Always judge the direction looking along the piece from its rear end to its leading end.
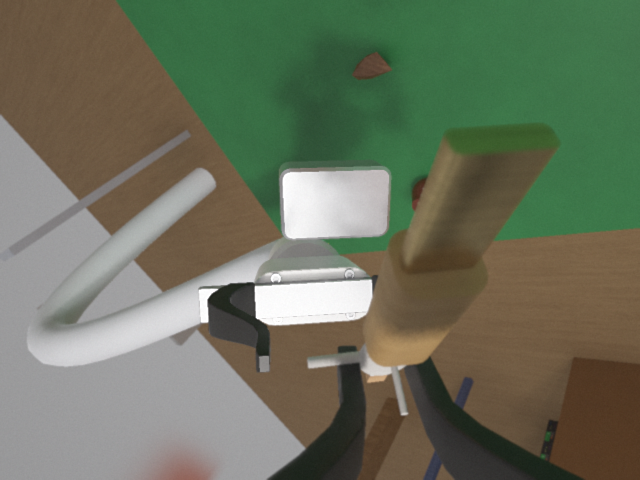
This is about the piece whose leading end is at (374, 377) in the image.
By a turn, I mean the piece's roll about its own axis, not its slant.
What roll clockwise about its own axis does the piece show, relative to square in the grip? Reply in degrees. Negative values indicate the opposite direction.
-7

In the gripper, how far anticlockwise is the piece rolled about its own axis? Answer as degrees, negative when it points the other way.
7
